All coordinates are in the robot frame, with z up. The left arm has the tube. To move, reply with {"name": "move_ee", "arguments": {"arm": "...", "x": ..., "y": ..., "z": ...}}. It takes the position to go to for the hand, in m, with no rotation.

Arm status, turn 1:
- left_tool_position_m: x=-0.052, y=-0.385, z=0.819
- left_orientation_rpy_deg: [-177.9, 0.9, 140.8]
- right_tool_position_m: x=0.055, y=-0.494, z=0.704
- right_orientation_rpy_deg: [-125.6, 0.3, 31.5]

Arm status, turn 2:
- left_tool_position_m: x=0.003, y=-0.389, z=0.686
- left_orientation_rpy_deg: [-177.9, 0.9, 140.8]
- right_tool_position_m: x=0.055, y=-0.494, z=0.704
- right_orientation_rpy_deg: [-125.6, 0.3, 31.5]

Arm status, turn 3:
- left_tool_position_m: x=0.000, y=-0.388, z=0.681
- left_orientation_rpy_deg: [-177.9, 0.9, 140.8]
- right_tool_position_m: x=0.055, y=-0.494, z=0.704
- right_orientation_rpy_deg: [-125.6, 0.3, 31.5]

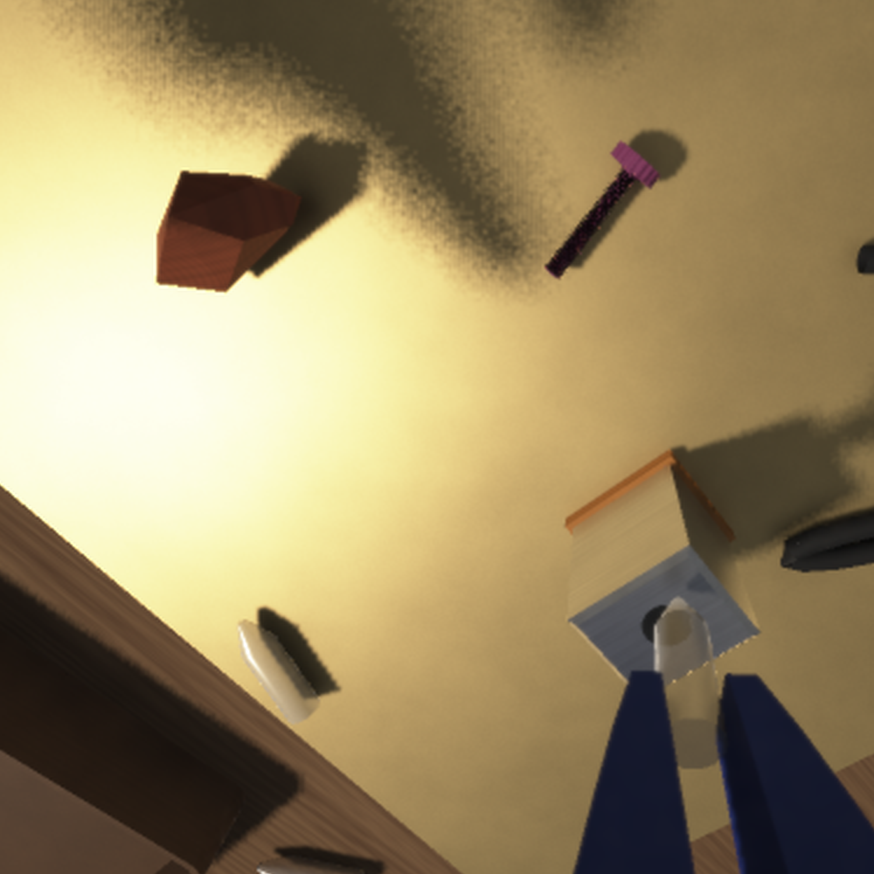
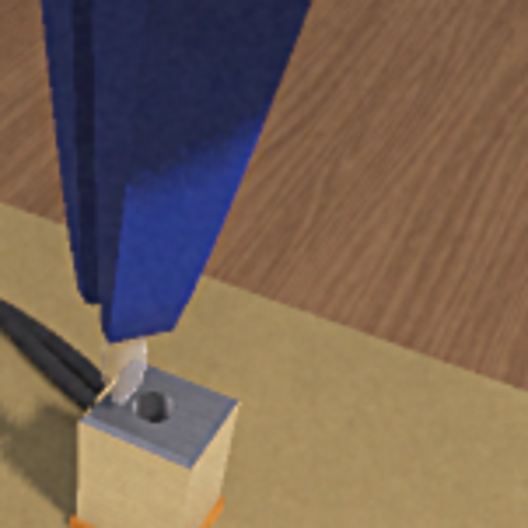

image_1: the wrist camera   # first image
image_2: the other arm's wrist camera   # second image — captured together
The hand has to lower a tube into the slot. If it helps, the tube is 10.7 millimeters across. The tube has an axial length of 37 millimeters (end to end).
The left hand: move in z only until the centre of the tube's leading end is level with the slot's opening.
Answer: {"name": "move_ee", "arguments": {"arm": "left", "x": 0.000, "y": -0.388, "z": 0.677}}
